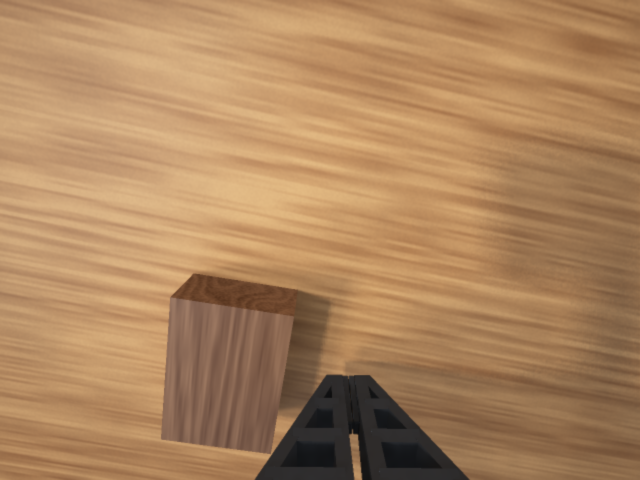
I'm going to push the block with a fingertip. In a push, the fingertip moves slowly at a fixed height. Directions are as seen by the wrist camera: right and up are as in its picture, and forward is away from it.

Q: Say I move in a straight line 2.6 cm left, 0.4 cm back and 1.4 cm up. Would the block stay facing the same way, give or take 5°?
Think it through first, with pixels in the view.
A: The push goes from (347, 380) to (259, 337).
In the view, it goes mostly left.
The center of mass is at (231, 362).
The push's line passes above the center of mass.
Pushing left, above the center of mass, turns it counterclockwise.
Answer: No.

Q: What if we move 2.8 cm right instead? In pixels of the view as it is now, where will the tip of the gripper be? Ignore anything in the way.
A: (444, 379)
